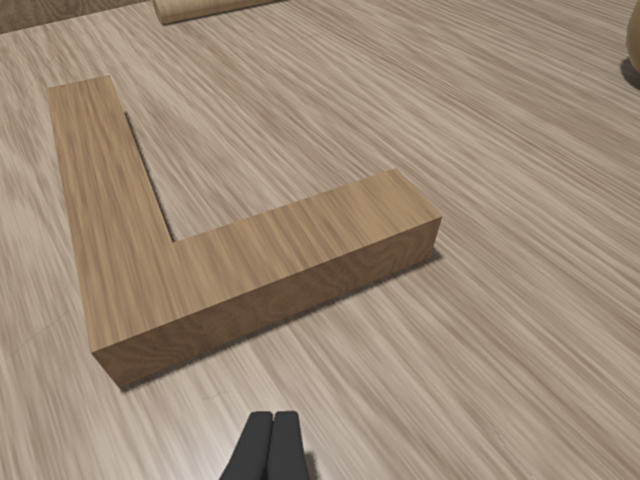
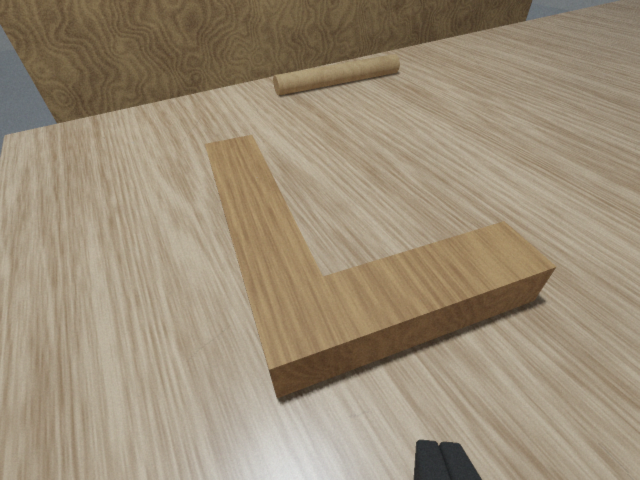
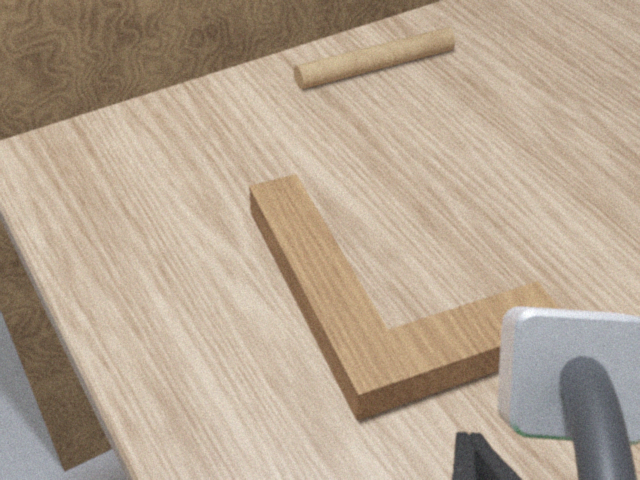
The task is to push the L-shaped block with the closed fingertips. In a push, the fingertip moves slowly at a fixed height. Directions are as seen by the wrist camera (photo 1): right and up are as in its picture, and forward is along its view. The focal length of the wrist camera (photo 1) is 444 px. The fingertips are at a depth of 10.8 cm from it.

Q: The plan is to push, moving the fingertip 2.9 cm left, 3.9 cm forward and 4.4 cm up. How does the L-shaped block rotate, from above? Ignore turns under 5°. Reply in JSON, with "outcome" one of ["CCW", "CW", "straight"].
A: {"outcome": "straight"}
